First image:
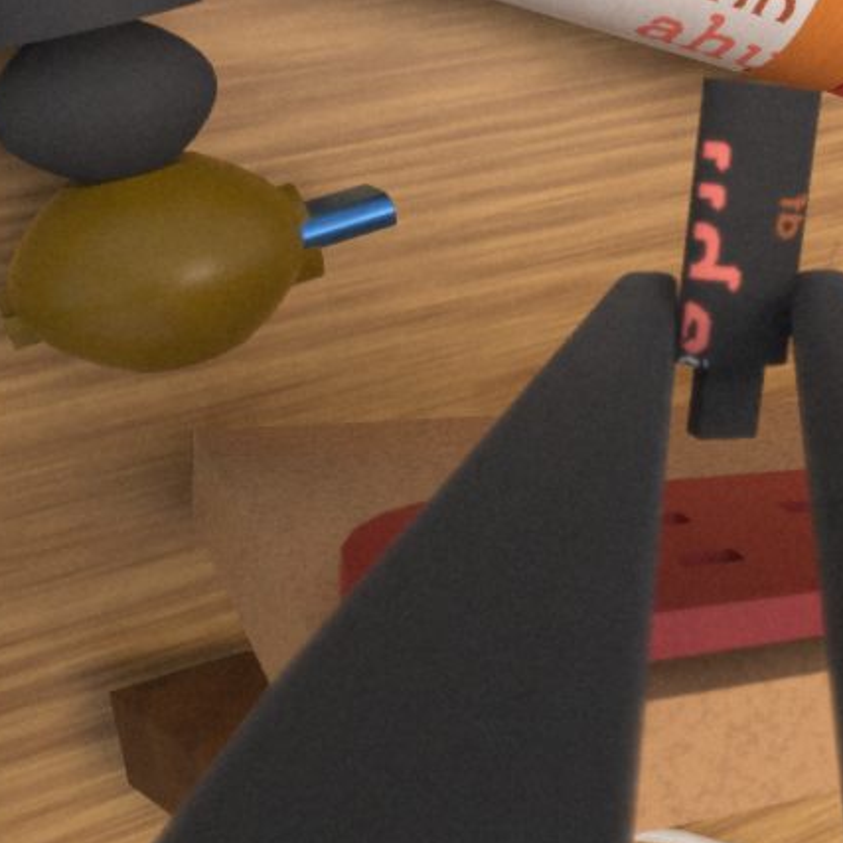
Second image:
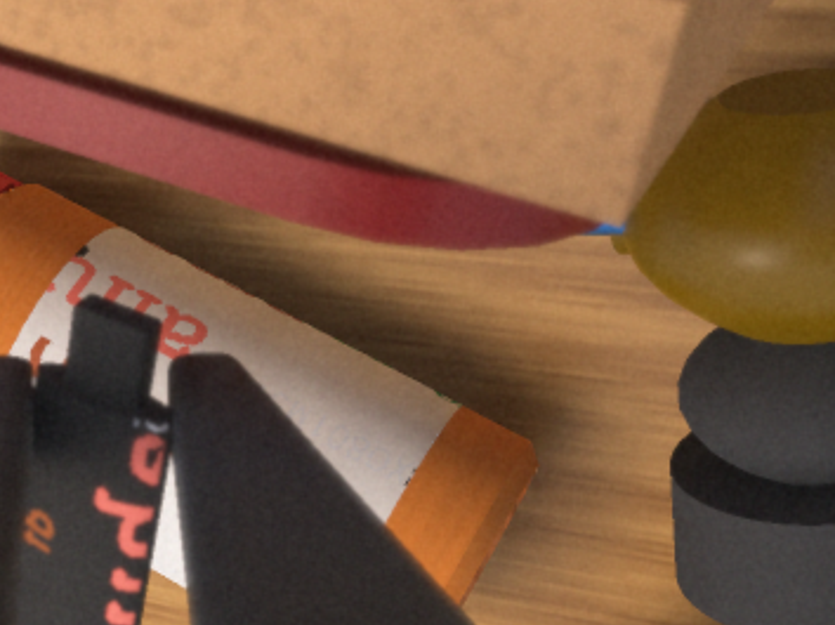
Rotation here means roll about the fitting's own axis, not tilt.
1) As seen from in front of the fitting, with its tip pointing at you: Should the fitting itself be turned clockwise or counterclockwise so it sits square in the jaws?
counterclockwise
